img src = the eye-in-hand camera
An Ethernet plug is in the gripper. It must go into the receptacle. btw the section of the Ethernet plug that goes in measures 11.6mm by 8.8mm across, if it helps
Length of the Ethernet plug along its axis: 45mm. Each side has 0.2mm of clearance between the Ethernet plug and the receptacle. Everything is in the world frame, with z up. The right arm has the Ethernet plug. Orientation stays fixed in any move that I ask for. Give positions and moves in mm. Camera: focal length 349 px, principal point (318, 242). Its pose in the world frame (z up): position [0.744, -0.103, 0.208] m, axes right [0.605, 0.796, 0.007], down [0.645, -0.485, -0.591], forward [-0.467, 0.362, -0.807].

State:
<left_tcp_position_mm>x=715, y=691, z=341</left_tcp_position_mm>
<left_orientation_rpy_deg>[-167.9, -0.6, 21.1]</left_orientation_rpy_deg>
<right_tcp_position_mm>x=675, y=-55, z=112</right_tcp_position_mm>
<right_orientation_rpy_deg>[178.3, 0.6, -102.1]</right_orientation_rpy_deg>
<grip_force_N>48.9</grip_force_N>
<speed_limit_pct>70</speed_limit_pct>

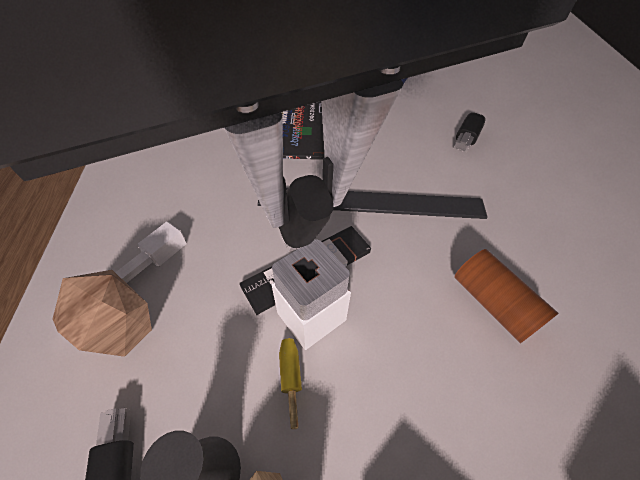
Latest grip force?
48.9 N
